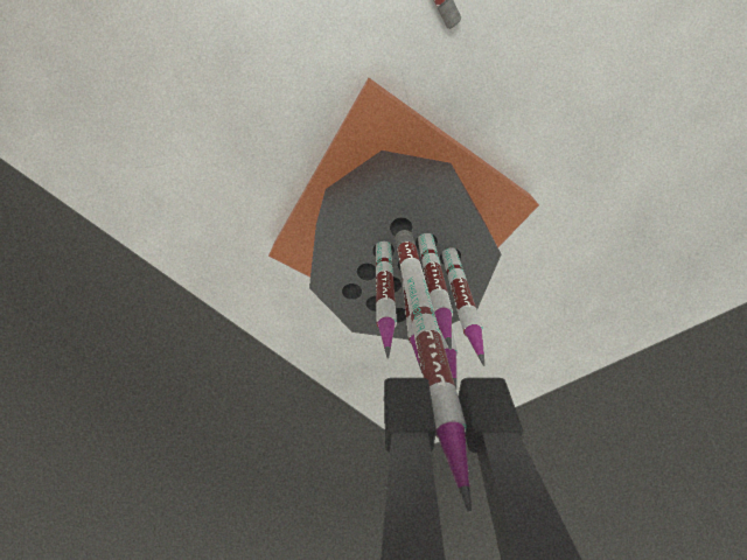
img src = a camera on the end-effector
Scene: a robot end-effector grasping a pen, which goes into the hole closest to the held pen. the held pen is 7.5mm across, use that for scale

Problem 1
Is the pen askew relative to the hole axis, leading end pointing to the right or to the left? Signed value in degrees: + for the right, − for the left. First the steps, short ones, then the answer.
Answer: Leading end at (403, 236)
50 mm back along its center line: (421, 311)
If it were straight, that would be at (413, 313)
The difference has a component of 8.0 px to the right
At about 3.2 px/mm, that's 8.0 / 3.2 = 2.5 mm
Its rear end leans asin(2.5 / 50) = 3° that way, so its leading end points to the left
Final answer: -3
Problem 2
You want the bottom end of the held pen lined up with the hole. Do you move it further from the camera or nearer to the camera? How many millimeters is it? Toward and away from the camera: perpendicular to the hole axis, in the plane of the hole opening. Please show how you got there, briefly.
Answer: Leading end at (403, 236), hole at (401, 227)
Gap along the axis ≈ 15.7 mm
Pushed straight in, it lands at (401, 220)
Its miss has a component of 7.5 px nearer to the camera
Scale that way ≈ 1.96 px/mm
Offset = 7.5 / 1.96 = 3.8 mm
Final answer: further, 3.8 mm
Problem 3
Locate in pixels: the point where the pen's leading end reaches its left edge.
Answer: (397, 237)
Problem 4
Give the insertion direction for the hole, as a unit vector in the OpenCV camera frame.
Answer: [0.00, -0.58, 0.82]
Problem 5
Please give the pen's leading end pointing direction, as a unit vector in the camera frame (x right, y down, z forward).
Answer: [-0.05, -0.56, 0.82]
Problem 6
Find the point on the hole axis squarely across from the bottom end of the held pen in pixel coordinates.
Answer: (403, 244)
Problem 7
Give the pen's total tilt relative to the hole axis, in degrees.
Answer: 3°
